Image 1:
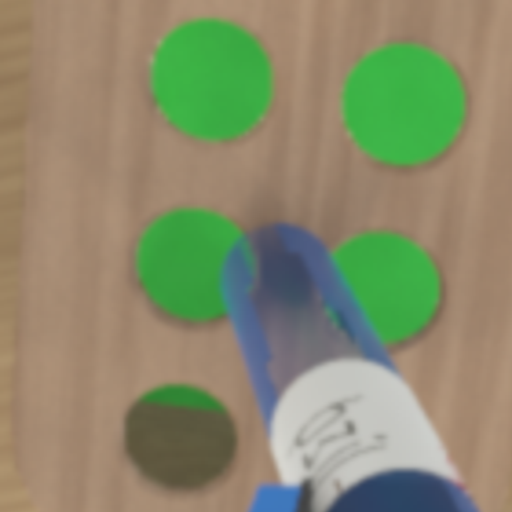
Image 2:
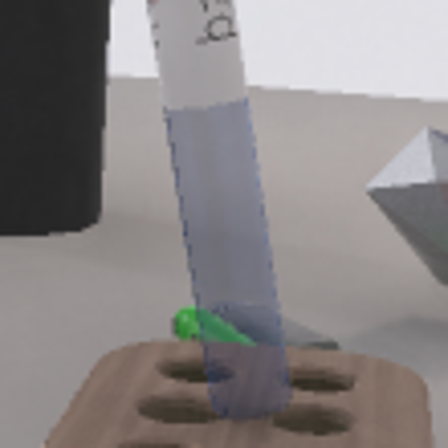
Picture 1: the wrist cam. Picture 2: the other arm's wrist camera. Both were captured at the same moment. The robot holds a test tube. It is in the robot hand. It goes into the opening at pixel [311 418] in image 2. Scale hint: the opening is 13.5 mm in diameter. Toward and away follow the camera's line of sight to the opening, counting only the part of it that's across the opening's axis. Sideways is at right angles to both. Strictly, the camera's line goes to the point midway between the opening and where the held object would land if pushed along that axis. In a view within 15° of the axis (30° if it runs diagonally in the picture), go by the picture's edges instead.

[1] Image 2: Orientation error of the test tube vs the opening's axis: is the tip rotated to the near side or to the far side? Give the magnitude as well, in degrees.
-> far side, 1.6°
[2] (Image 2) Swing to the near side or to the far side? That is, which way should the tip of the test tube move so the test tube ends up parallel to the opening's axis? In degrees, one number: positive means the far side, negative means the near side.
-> -1.6
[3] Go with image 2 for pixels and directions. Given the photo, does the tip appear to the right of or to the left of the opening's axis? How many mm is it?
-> left, 9.5 mm
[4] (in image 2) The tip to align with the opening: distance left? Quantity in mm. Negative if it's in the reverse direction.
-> -9.5
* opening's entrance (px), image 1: [193, 268]
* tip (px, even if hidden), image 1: [277, 277]
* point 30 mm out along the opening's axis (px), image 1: [151, 353]
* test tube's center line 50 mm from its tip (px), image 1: [347, 432]
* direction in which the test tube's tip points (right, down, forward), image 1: [-0.18, -0.34, 0.92]
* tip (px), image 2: [252, 407]
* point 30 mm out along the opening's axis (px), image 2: [325, 237]
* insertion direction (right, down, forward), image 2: [-0.09, 0.97, 0.22]
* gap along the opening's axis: 1.3 mm
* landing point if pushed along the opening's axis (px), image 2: [252, 415]
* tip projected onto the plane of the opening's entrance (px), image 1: [278, 274]
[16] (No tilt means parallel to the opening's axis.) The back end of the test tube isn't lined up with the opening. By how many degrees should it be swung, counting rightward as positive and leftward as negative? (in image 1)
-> -10.8°
